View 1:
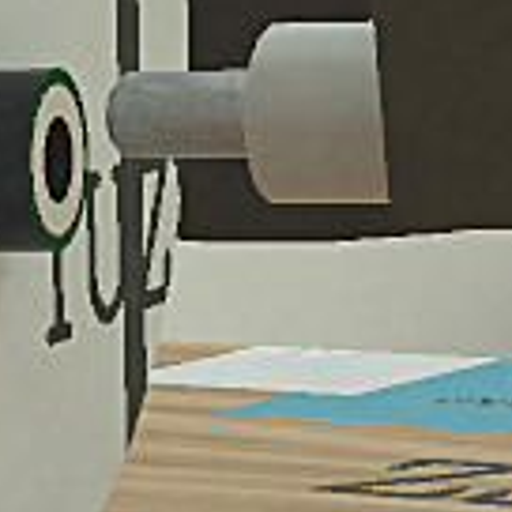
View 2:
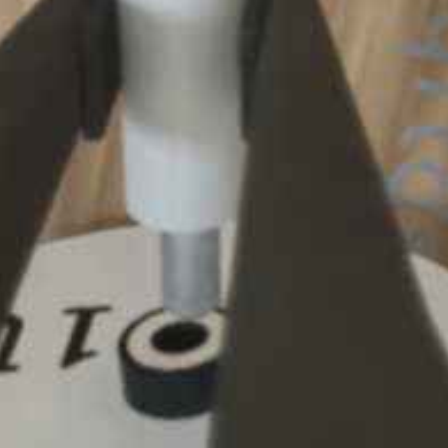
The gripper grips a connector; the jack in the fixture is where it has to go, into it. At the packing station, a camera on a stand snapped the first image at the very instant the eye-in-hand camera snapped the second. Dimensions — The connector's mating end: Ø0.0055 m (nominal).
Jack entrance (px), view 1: [57, 160]
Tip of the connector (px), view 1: [117, 115]
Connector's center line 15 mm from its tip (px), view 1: [336, 113]
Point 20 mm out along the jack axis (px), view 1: [352, 156]
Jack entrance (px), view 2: [179, 337]
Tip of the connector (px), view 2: [192, 308]
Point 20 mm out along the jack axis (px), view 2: [157, 145]
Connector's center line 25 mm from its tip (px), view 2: [184, 56]
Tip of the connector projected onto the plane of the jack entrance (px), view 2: [197, 355]
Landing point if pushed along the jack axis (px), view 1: [45, 116]

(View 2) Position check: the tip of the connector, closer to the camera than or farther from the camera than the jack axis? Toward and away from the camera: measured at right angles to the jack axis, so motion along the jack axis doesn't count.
Closer

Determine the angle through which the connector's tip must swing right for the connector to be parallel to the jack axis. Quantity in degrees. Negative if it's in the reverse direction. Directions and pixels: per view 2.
4.1

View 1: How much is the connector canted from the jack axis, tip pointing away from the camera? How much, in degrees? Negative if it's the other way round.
4.2

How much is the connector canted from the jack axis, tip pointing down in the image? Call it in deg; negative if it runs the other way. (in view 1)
-0.3
